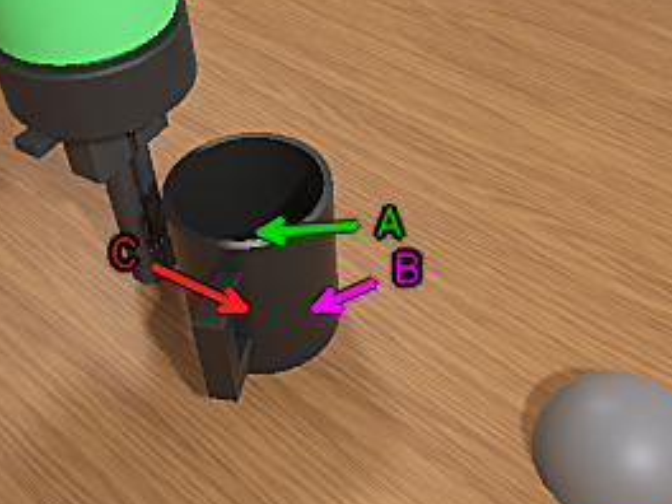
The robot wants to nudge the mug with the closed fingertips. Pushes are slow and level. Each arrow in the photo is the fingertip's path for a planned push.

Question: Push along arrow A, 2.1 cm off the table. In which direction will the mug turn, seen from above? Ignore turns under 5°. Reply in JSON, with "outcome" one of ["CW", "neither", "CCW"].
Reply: {"outcome": "CCW"}

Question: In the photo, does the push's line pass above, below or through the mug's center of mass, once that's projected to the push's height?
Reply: Above it

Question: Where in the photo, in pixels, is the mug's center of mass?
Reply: [255, 274]

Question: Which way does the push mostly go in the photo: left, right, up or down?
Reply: left
